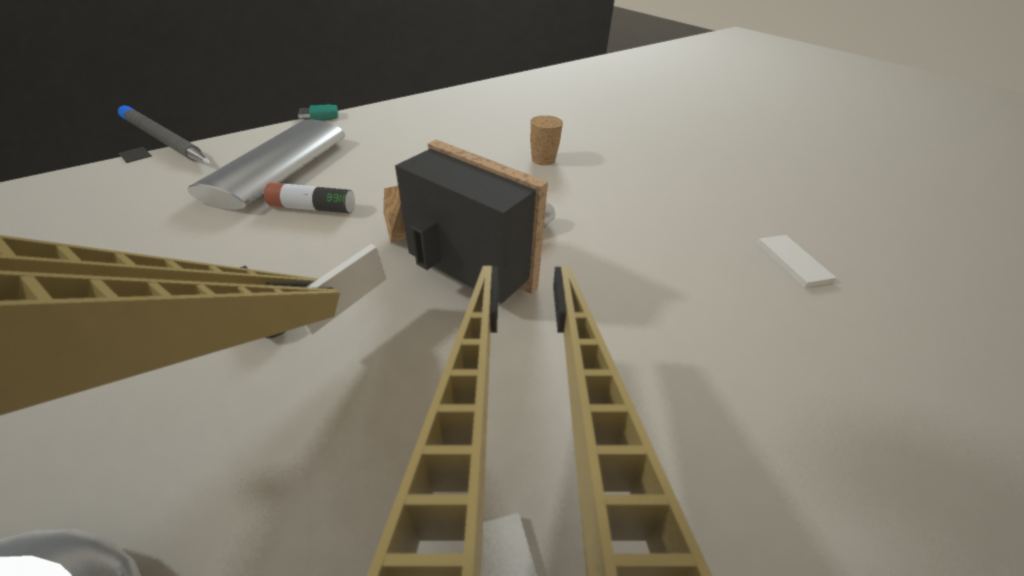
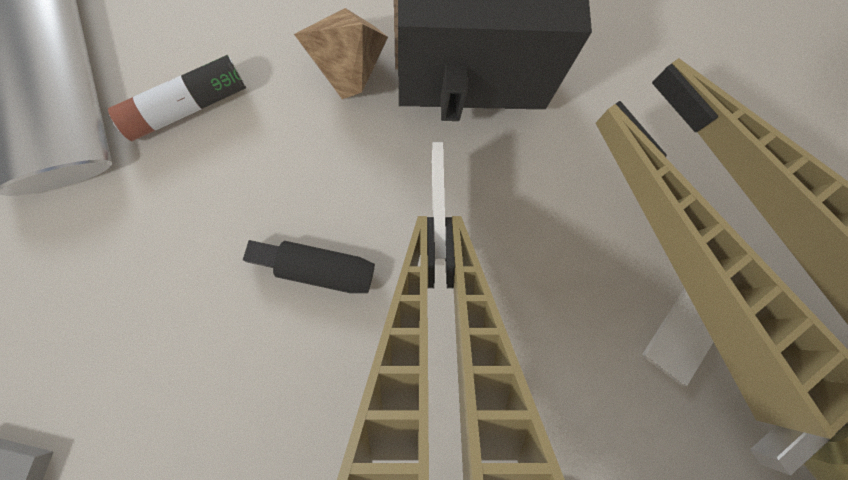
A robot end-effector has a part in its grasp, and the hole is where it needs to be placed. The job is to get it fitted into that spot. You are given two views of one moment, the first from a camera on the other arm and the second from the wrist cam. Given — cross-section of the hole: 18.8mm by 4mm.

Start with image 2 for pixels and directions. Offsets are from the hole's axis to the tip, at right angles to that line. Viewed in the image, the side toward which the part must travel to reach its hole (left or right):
Right

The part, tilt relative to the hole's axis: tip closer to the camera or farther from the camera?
closer

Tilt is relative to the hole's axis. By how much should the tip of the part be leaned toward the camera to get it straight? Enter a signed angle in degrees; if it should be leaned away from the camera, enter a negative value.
-3°
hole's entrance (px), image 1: (418, 249)
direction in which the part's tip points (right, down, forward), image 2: [-0.02, -0.98, 0.18]
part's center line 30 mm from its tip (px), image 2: (439, 234)
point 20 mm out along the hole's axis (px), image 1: (385, 271)
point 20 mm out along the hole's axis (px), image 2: (454, 158)
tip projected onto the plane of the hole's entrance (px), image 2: (436, 106)

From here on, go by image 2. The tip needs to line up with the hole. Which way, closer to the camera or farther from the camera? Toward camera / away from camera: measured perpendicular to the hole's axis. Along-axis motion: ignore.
farther
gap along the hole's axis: 18 mm
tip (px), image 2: (437, 151)
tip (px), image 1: (379, 261)
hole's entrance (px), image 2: (453, 107)
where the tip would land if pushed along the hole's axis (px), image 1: (409, 242)

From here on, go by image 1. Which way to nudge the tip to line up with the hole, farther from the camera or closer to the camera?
closer

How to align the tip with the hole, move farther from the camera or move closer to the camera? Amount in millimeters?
closer, 4 mm
